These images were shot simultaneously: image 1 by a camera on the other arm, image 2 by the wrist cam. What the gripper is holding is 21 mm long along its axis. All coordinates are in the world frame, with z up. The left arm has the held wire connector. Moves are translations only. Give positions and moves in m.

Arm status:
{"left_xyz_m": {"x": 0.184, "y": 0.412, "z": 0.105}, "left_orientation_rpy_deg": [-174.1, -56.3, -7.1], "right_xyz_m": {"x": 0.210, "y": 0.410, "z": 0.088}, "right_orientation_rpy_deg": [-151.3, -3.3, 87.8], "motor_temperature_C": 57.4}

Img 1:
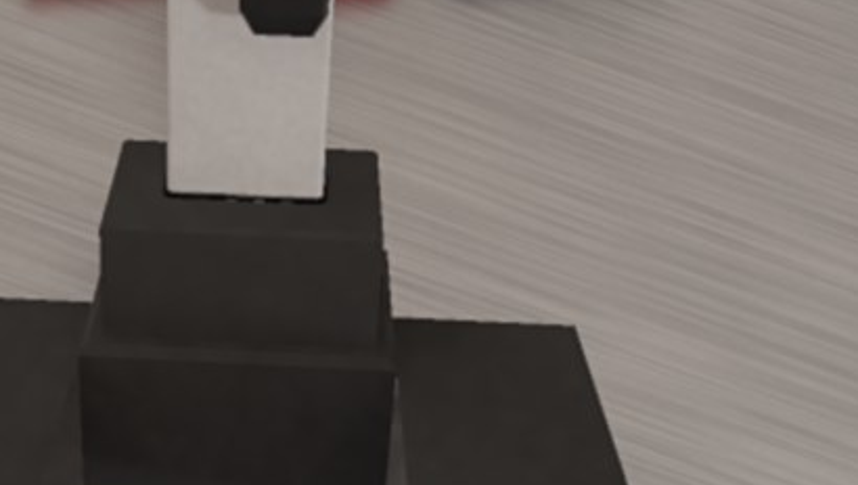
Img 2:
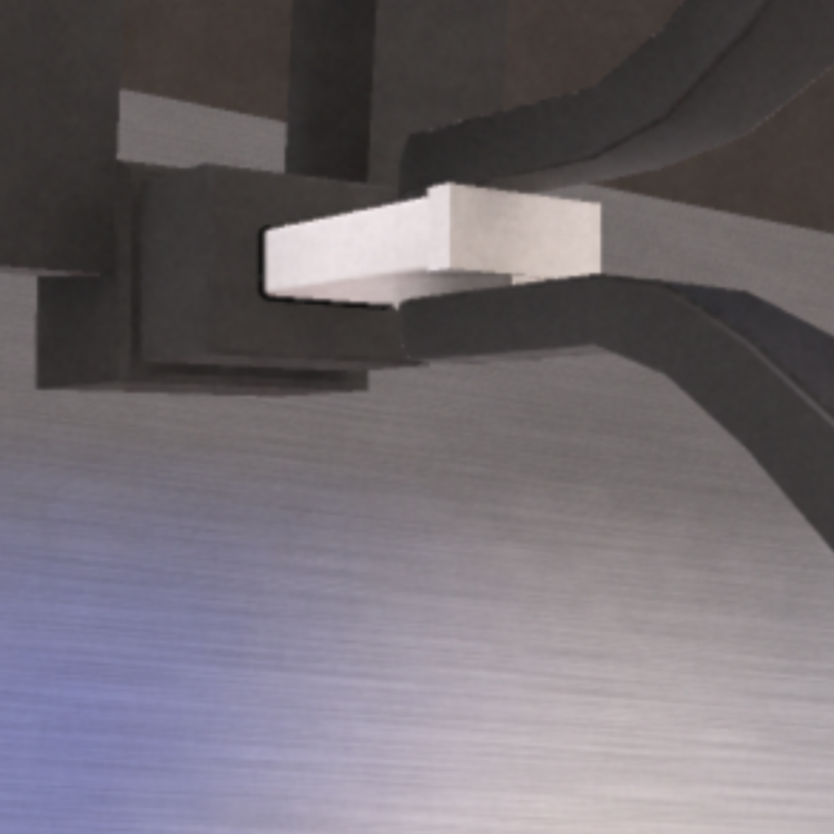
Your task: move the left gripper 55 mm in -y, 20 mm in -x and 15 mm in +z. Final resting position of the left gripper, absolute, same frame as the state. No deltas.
{"x": 0.164, "y": 0.357, "z": 0.120}
